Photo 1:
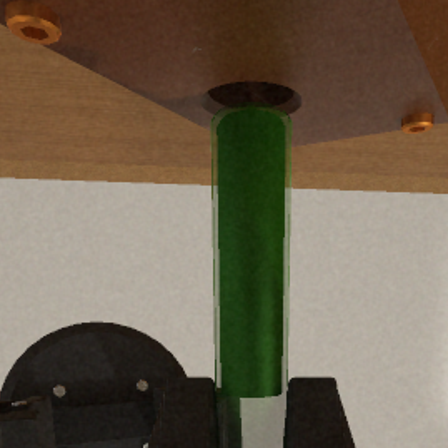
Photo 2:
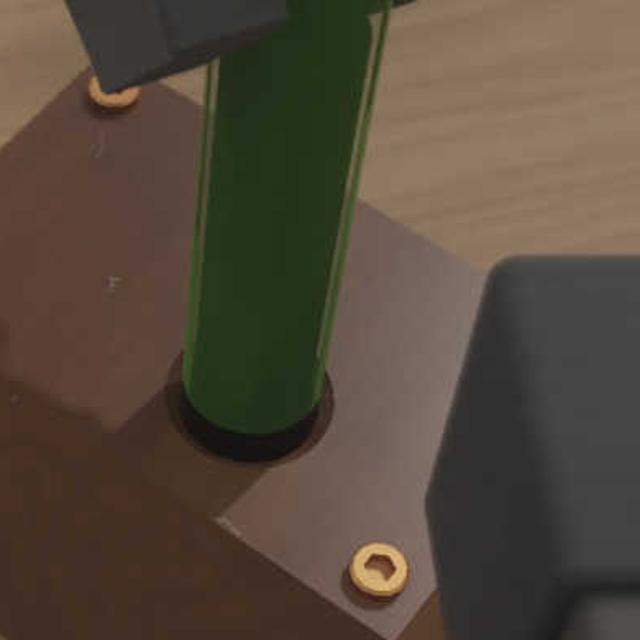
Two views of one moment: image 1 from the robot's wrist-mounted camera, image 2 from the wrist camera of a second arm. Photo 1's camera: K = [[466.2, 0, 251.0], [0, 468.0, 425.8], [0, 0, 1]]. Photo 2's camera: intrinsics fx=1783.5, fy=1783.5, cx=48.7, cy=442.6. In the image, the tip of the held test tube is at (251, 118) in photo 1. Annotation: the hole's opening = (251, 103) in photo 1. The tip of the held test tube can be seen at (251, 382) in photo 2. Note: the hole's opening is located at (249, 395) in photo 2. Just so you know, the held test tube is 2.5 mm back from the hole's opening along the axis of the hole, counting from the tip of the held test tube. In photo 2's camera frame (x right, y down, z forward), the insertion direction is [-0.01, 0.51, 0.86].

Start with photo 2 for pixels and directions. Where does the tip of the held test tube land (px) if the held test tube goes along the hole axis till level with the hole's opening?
(249, 394)
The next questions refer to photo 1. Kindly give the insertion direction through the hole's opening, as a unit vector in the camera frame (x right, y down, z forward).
[0.00, -0.96, -0.28]
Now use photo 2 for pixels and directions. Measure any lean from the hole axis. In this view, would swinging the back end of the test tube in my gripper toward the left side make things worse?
Yes
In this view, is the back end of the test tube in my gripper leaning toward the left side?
Yes
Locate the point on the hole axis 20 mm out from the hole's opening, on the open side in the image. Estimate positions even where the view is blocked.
(269, 289)
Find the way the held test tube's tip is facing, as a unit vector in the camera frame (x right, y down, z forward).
[0.02, 0.56, 0.83]
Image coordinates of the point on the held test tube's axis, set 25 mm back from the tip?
(271, 231)
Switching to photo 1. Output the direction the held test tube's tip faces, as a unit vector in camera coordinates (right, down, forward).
[0.00, -0.98, -0.22]
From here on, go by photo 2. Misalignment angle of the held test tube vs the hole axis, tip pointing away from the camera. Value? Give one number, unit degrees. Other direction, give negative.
-3.0
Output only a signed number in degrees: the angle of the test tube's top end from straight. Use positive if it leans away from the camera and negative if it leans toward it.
3.0
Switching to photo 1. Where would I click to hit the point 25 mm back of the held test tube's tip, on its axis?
(251, 261)
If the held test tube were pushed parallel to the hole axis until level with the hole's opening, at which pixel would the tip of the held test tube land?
(251, 103)
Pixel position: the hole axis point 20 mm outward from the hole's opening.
(251, 221)
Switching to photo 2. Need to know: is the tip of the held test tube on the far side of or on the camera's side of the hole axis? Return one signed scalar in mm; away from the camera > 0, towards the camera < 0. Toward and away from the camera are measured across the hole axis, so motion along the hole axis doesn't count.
0.1
